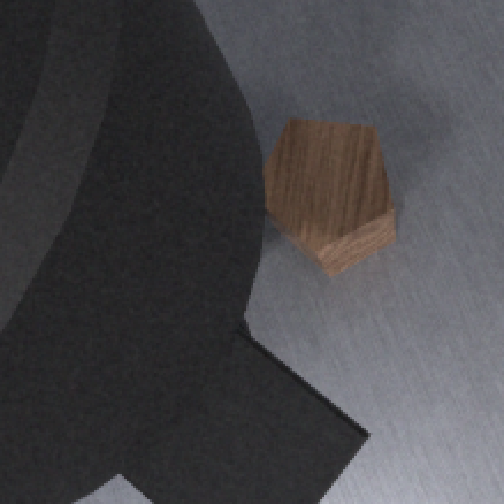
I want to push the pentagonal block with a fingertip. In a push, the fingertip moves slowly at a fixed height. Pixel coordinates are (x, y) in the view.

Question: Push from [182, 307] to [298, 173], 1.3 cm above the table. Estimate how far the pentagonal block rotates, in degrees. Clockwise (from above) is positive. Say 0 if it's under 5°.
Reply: 35
